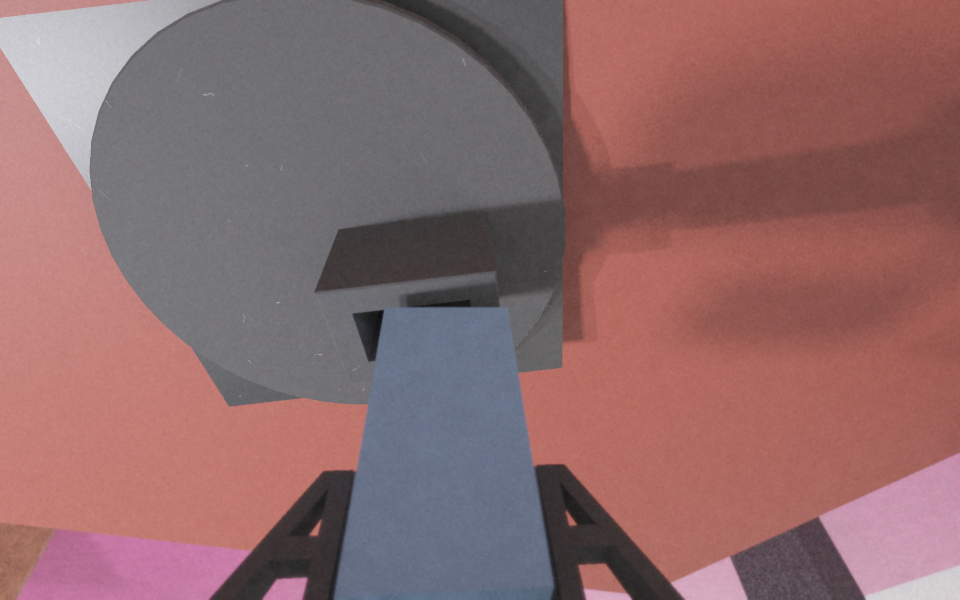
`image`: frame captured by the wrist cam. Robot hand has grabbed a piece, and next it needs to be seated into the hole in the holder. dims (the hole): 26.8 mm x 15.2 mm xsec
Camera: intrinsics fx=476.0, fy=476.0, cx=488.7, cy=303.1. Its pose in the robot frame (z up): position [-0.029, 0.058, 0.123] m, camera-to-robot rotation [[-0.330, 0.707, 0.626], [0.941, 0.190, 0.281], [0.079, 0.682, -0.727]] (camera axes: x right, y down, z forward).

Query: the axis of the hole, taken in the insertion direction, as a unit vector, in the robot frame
[0.10, 0.04, -0.99]
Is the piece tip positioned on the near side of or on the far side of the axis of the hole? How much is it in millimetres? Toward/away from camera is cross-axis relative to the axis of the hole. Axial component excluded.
Near side, 2.9 mm
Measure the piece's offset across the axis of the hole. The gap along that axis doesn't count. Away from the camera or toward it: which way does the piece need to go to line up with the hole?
away
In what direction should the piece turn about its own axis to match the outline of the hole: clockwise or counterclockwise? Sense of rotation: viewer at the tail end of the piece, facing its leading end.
Counterclockwise
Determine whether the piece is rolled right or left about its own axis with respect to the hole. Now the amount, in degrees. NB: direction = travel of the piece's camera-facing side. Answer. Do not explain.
Right, 8°
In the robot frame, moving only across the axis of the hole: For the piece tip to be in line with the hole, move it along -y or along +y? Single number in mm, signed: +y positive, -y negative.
-6.0
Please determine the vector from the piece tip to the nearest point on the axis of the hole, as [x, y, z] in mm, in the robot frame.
[4.4, -6.0, 0.2]
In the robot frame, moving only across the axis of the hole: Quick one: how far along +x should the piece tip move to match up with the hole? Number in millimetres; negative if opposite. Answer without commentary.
4.4
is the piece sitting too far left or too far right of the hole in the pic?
too far right
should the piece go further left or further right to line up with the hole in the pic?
further left
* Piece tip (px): (446, 333)
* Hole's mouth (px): (417, 332)
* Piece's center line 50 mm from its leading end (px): (446, 560)
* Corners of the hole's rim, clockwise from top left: (351, 313), (470, 299), (477, 349), (368, 361)
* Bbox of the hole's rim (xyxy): [351, 299, 477, 361]
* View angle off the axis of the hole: 40°
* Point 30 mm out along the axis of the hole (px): (408, 436)
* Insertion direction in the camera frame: [-0.07, -0.60, 0.80]
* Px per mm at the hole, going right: 4.3
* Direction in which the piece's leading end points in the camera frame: [-0.07, -0.60, 0.80]
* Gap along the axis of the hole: 3.7 mm
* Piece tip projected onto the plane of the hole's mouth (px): (446, 323)
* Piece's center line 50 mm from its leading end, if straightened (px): (446, 560)
